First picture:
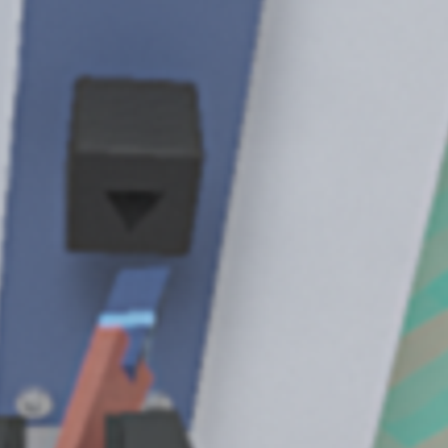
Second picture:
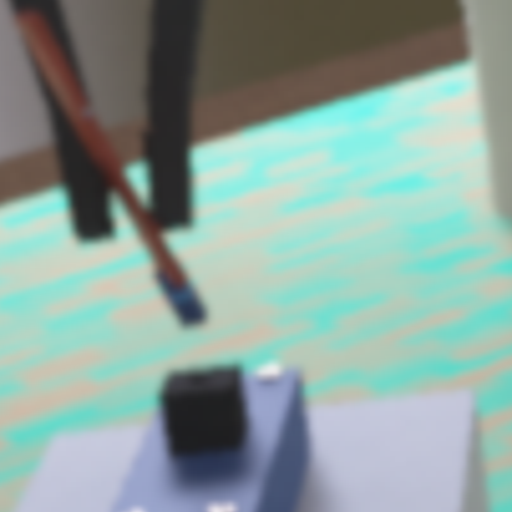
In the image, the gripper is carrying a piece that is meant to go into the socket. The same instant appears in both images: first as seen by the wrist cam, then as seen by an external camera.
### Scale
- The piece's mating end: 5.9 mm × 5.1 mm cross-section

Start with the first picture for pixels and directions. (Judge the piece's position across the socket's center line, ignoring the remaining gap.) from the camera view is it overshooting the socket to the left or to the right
to the right
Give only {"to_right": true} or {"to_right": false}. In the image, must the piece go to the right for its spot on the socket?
{"to_right": false}
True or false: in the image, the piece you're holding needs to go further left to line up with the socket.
True
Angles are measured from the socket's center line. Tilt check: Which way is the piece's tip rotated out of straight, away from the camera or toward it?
The tip is rotated 6° toward the camera.
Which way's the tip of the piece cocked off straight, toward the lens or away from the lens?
Toward
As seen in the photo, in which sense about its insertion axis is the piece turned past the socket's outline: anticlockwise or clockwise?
anticlockwise
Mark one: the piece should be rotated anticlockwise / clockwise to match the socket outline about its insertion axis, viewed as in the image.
clockwise
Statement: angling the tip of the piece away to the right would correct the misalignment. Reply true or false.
false
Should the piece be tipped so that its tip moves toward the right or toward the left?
Its tip should move toward the left.
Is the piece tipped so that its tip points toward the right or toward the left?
Its tip points toward the right.
